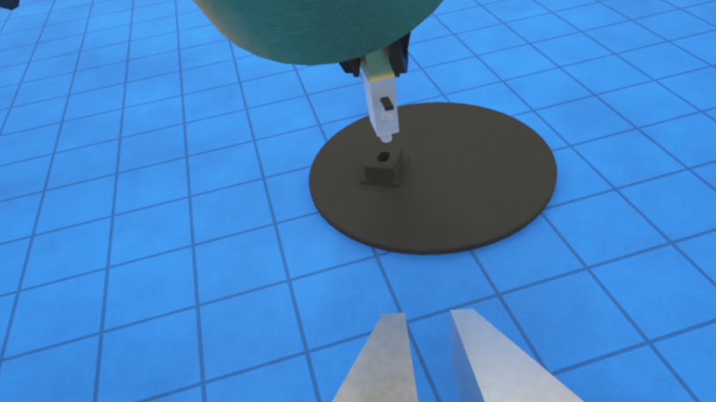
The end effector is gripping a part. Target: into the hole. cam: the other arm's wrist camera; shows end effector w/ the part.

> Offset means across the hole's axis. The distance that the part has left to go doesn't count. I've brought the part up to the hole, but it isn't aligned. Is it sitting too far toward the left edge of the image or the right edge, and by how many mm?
The right edge, 1.7 mm

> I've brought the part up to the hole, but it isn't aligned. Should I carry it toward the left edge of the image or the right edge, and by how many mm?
The left edge, 1.7 mm

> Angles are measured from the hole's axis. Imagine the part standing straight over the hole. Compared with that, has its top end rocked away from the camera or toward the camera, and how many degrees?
Away from the camera, 2.8 degrees.

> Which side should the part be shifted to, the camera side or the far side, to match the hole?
The far side, 3.7 mm.

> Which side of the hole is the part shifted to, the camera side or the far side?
The camera side, 3.7 mm.

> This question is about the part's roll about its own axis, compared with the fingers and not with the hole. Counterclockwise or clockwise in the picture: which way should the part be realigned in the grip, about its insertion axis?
clockwise

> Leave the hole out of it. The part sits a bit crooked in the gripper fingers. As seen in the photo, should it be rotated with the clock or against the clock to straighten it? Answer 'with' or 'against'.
with

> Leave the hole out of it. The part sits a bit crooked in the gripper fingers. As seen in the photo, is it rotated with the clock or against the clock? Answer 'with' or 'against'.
against

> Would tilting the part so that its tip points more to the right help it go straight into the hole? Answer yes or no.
no

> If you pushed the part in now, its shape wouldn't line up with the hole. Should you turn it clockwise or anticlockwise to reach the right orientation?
Turn it clockwise.

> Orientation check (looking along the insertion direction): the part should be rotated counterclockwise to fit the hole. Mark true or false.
False

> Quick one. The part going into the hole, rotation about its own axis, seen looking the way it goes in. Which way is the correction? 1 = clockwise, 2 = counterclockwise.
1
